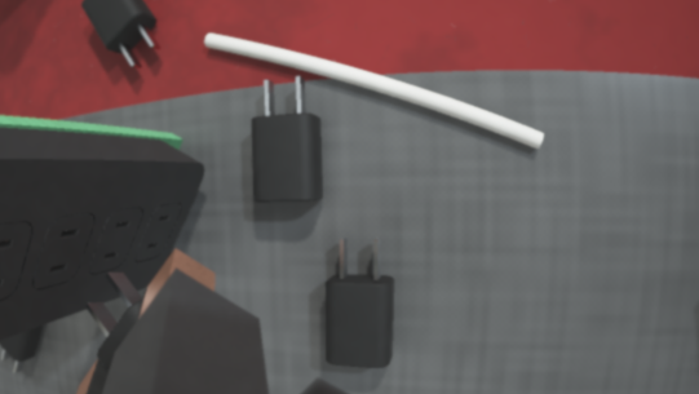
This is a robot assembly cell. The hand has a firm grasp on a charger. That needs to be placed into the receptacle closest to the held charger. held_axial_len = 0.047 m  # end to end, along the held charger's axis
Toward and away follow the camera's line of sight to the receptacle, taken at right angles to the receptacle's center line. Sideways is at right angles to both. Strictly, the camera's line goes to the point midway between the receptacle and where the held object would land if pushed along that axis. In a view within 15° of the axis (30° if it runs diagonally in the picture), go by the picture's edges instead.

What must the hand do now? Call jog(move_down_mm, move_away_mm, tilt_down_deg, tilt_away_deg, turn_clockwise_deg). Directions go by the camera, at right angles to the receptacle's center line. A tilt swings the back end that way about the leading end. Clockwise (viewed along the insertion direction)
jog(-1.2, -2.3, -14, 1, -5)
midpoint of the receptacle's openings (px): (64, 251)
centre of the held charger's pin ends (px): (103, 288)
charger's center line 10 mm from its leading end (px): (121, 313)
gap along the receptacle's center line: 17.6 mm
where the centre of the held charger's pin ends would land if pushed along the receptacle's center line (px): (64, 257)
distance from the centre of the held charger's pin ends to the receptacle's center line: 2.6 mm
